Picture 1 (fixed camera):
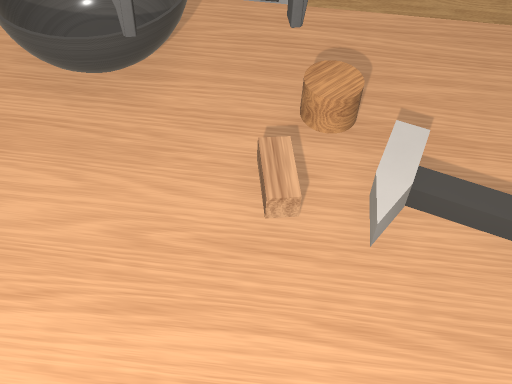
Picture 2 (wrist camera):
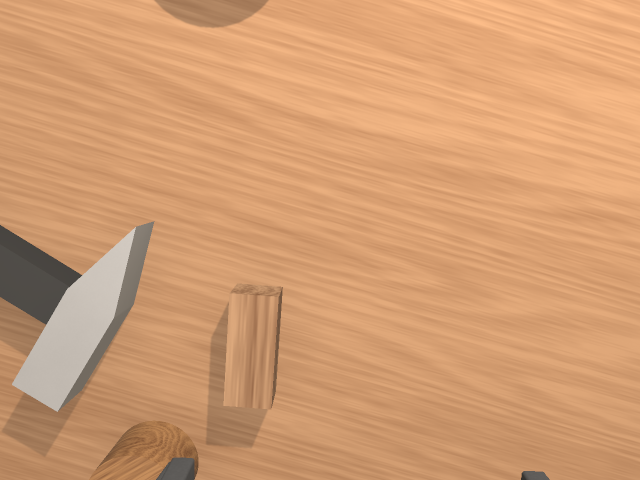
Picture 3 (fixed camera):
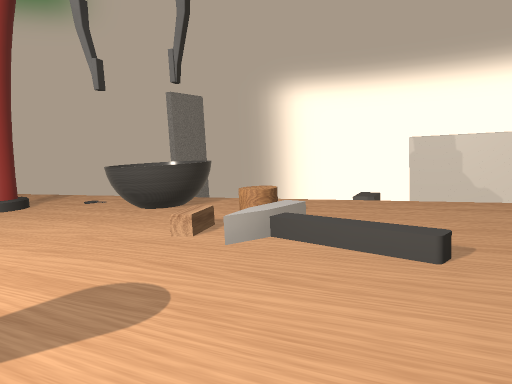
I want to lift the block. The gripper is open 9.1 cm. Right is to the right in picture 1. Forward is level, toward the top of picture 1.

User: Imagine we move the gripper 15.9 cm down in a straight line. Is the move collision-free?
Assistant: No.
